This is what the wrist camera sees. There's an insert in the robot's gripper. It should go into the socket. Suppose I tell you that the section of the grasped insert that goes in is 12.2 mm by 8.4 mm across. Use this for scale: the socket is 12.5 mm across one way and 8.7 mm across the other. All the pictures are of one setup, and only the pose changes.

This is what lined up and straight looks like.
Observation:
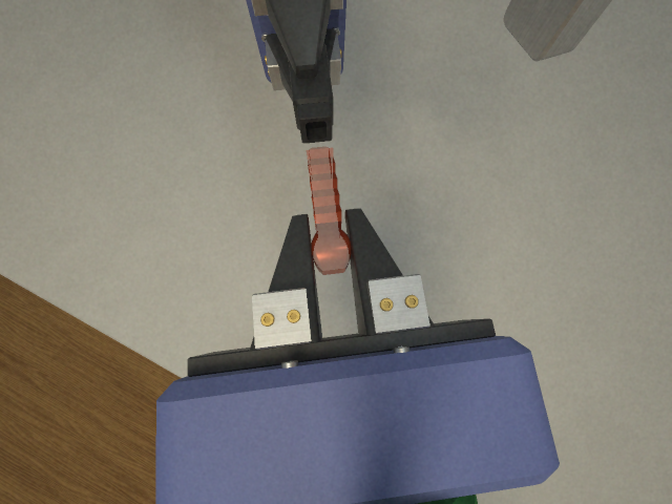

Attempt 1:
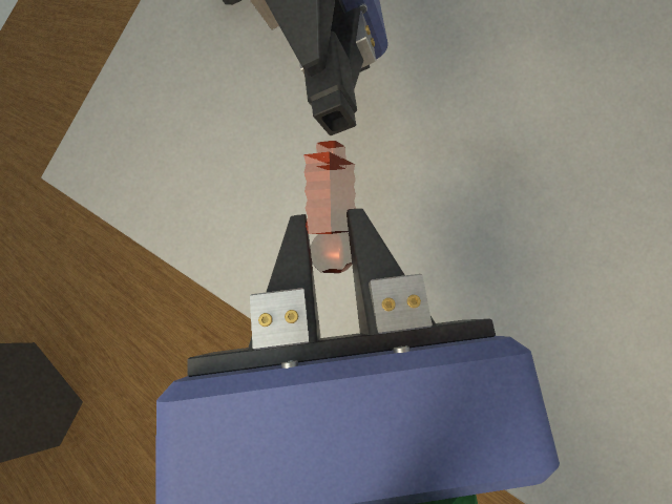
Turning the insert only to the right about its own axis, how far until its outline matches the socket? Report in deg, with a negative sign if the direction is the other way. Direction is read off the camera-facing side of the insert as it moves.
0
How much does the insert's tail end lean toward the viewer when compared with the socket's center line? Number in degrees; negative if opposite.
-19
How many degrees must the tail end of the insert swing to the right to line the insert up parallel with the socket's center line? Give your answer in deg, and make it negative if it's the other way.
7
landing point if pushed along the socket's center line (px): (326, 106)

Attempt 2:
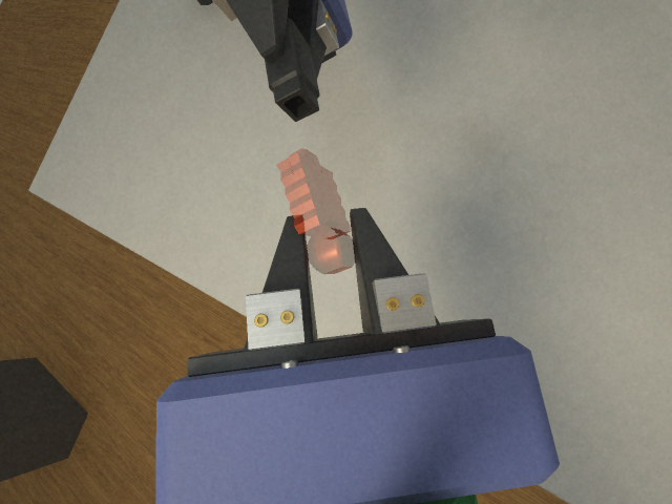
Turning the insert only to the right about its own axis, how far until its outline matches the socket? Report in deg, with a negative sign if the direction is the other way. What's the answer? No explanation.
4
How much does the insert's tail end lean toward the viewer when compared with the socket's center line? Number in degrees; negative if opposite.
-1
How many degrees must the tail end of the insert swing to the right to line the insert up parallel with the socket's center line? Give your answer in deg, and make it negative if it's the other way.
-6
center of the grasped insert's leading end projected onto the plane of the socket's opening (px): (292, 101)

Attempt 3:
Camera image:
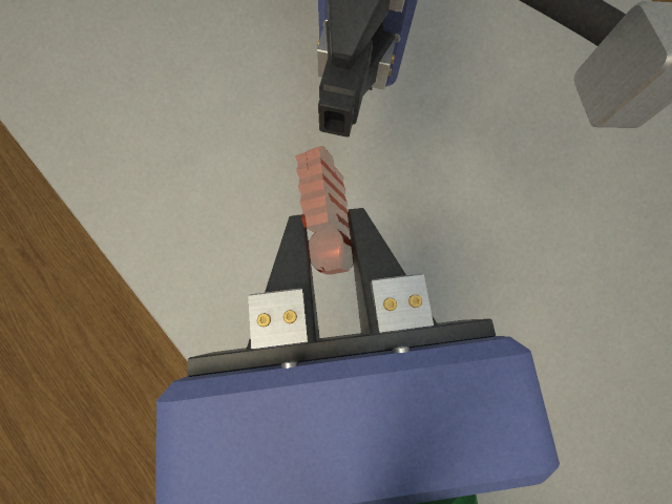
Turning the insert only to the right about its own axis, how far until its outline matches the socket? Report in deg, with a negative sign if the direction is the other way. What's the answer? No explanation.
22
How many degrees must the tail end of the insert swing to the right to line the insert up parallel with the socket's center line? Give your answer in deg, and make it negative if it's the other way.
-20
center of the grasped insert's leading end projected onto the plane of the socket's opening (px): (327, 126)

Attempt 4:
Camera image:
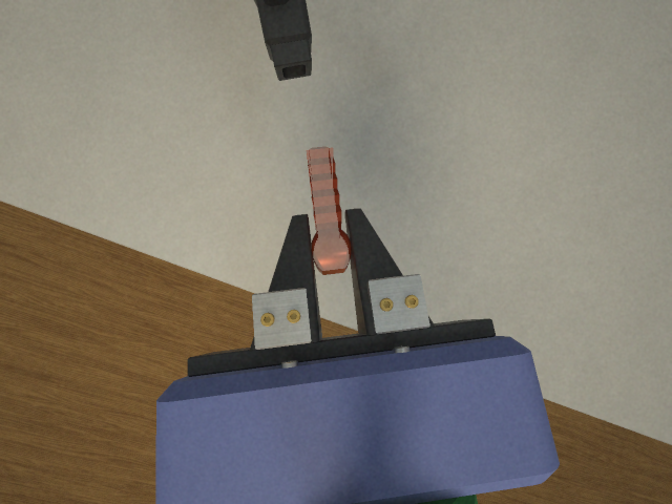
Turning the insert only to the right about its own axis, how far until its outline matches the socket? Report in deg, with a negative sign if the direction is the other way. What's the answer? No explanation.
0
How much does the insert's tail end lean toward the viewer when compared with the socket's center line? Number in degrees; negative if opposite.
28
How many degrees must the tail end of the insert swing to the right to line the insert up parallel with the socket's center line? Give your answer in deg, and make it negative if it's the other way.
4
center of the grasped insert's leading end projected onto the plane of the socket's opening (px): (304, 73)

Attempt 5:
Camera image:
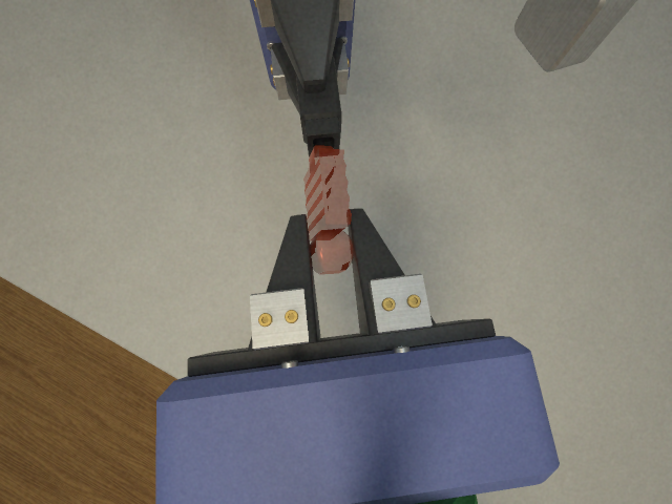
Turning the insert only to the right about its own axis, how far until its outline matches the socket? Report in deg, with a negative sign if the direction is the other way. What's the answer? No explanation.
-16
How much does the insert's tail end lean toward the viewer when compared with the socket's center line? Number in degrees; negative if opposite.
-2
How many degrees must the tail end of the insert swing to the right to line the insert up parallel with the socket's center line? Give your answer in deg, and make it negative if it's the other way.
1
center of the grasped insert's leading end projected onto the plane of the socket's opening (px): (320, 146)

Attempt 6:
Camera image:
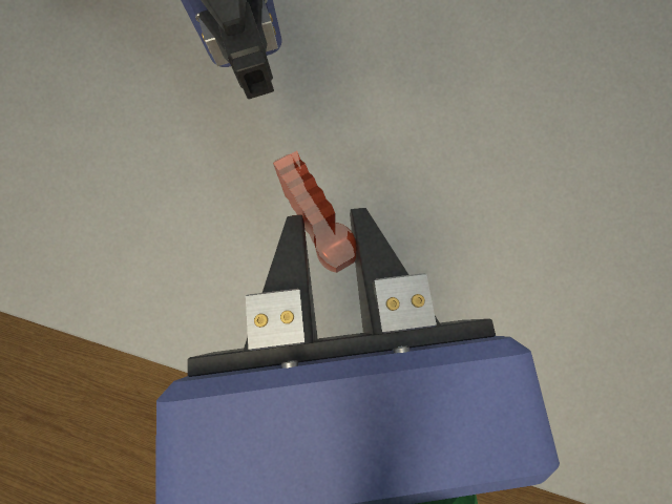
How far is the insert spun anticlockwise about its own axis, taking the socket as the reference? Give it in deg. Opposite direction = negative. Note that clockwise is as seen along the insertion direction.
-3
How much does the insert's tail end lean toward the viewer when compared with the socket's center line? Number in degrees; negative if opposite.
2
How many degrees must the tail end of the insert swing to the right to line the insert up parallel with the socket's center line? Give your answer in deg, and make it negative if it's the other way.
-13
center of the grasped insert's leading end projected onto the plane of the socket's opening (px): (256, 78)

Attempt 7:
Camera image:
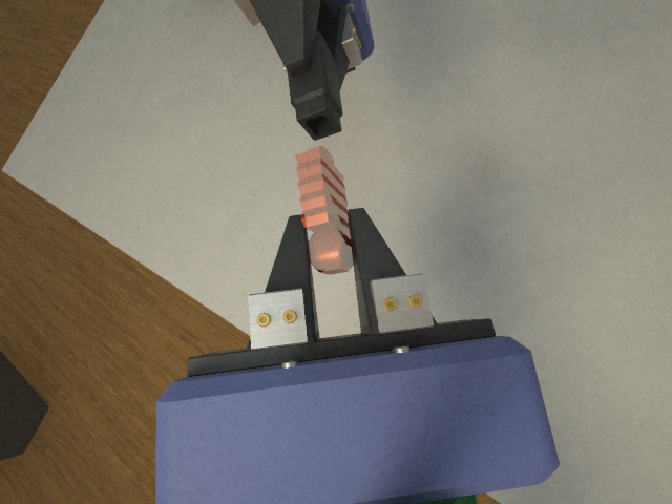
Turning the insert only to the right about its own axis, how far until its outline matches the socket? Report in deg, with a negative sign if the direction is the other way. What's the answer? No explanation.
0
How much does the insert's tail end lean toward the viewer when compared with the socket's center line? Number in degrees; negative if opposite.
1
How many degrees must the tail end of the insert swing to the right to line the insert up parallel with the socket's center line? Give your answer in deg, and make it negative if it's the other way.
0
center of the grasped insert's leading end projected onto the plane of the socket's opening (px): (316, 131)
